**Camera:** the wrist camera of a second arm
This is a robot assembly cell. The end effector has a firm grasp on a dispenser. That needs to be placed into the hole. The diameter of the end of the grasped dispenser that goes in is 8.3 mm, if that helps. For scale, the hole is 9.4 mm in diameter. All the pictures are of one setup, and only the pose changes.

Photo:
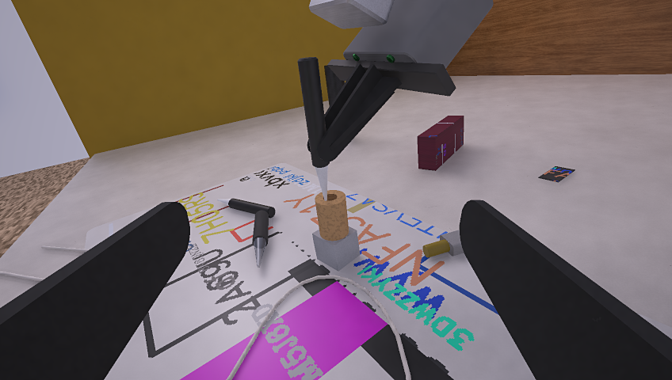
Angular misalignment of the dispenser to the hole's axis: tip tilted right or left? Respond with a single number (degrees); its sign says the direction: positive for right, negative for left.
0
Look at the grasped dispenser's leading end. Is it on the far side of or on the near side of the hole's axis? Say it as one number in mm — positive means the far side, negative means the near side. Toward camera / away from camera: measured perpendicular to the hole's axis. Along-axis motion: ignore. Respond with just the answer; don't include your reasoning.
-4.0

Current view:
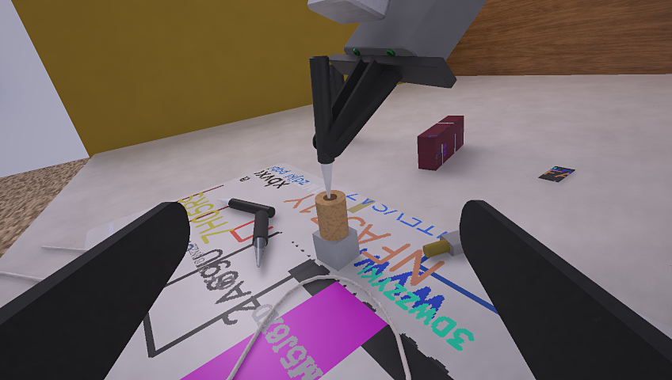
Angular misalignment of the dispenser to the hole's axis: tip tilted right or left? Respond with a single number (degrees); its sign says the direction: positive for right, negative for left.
-3
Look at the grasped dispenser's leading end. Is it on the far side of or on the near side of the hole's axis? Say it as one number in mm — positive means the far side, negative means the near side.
-1.2

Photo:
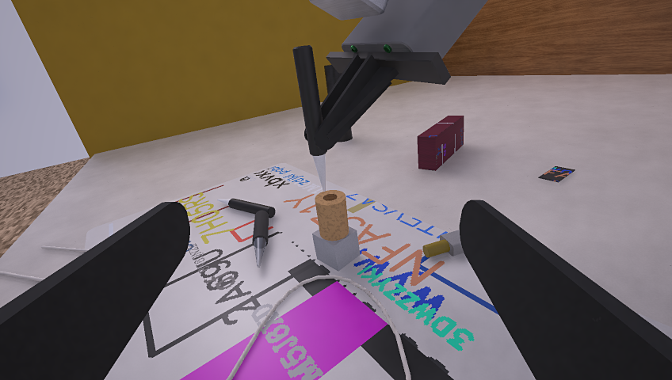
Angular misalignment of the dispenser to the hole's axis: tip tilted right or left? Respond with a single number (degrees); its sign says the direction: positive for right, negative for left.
1
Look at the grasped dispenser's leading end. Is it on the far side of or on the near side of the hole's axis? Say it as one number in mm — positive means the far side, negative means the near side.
-1.6

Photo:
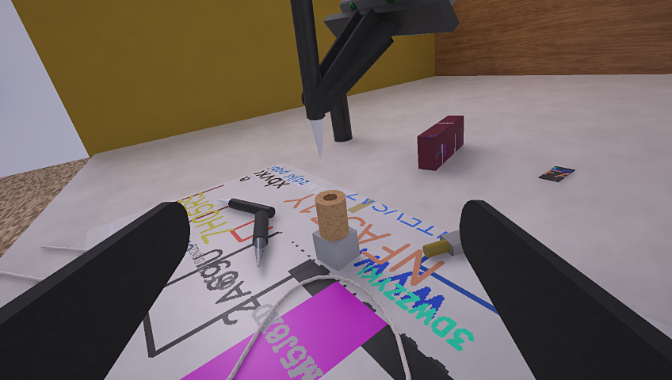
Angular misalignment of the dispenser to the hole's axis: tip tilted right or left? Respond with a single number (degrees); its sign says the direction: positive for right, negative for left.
0
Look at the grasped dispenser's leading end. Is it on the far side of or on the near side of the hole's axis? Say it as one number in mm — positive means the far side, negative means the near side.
-1.1

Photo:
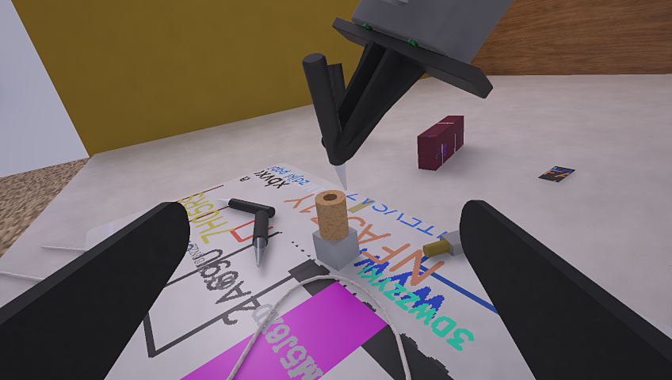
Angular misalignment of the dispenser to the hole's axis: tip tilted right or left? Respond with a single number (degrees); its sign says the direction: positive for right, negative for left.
6
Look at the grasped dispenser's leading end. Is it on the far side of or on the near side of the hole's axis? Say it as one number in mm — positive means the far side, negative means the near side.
-5.1

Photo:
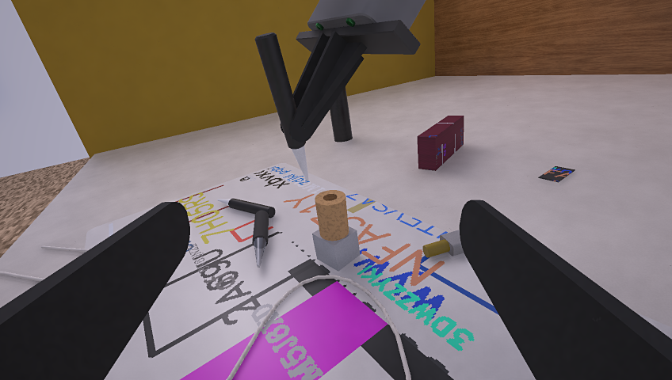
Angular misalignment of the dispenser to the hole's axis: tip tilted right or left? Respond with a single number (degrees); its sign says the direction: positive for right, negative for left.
6

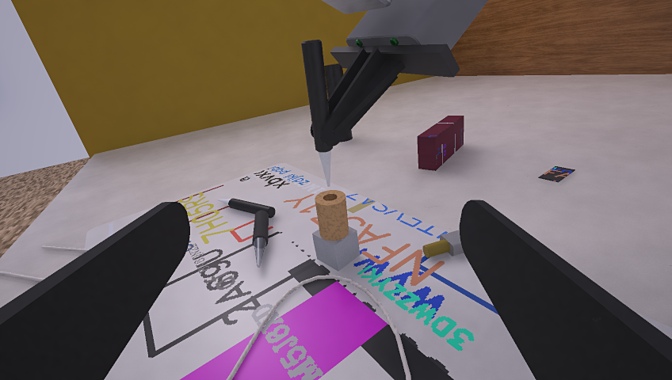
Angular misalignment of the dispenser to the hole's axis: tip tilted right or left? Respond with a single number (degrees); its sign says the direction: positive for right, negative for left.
0
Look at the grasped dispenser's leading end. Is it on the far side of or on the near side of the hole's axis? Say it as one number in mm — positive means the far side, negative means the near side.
0.0

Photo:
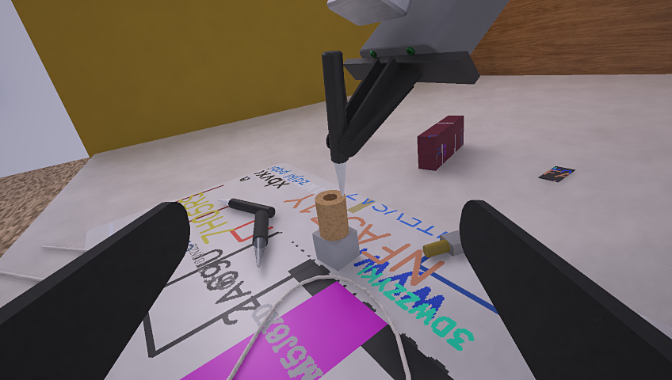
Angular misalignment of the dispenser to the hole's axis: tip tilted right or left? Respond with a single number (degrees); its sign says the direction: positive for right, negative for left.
-1
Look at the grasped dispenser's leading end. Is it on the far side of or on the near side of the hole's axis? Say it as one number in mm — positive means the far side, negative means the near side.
-4.2
